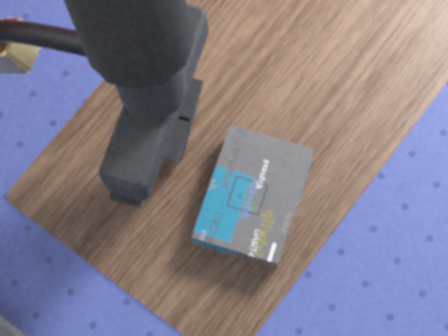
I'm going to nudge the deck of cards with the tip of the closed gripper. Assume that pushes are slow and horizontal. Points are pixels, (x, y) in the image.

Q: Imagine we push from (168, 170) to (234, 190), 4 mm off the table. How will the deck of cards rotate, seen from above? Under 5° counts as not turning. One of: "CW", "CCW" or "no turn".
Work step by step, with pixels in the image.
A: In the image, it goes mostly right.
The center of mass is at (253, 196).
The push's line passes through the center of mass.
Pushing right, through the center of mass, slides it with almost no turn.
Answer: no turn
